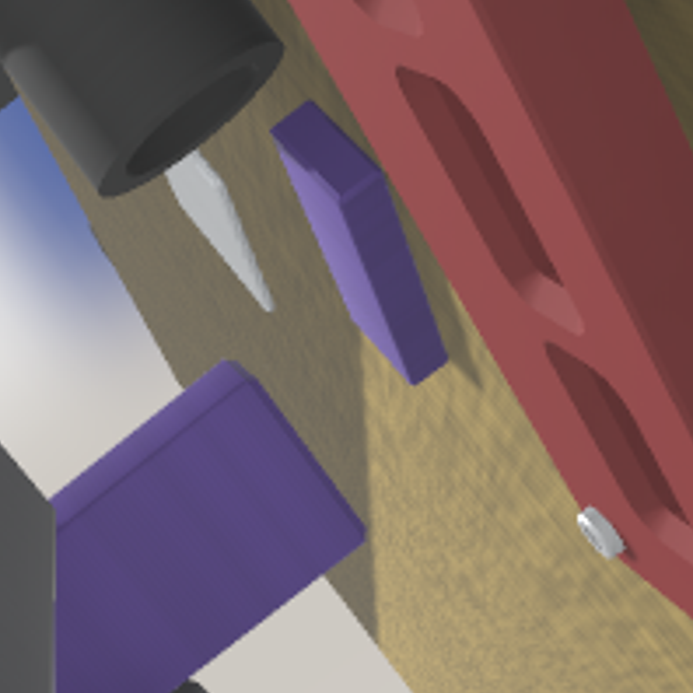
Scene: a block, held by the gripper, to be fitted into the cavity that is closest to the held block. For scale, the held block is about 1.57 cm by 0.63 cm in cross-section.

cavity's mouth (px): [489, 203]
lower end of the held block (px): [302, 445]
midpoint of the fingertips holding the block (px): [5, 675]
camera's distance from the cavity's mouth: 11.5 cm
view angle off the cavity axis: 76°

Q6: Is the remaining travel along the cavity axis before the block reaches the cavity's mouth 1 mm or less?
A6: no
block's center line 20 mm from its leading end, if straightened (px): [77, 613]
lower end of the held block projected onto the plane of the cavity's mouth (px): [529, 276]

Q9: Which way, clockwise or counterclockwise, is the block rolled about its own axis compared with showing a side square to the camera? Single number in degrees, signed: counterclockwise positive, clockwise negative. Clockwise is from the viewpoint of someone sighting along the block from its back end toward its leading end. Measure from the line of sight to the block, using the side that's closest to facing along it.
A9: -26

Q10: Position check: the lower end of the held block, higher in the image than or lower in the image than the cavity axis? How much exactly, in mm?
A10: lower, 5.7 mm

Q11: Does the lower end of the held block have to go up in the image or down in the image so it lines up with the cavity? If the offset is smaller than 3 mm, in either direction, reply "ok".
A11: up

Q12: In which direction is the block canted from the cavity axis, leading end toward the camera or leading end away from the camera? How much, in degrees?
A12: 0°

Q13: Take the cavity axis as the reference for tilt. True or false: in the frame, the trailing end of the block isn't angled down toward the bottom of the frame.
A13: False

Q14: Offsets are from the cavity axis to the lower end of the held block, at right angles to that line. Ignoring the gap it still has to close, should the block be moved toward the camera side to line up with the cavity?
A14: Yes

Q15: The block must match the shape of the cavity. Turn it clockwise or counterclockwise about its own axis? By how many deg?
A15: clockwise, 4°
